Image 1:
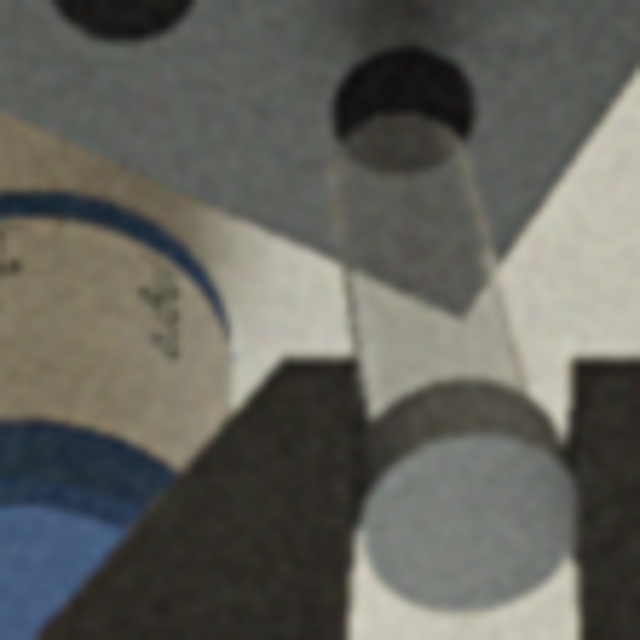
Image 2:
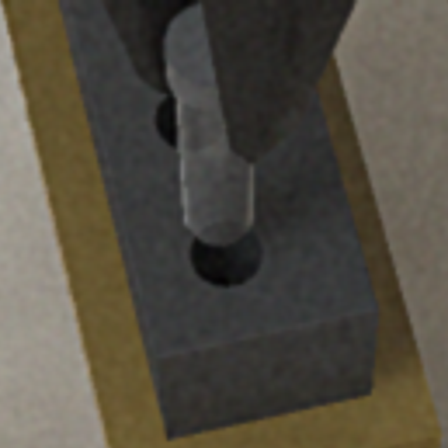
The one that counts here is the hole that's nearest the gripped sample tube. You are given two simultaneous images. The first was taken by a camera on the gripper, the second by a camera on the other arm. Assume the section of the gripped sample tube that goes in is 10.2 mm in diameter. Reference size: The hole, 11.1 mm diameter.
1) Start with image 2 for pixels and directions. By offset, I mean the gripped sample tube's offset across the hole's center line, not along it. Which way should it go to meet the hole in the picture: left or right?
Right
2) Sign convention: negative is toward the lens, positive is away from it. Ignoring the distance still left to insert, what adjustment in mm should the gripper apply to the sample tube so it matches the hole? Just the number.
-1
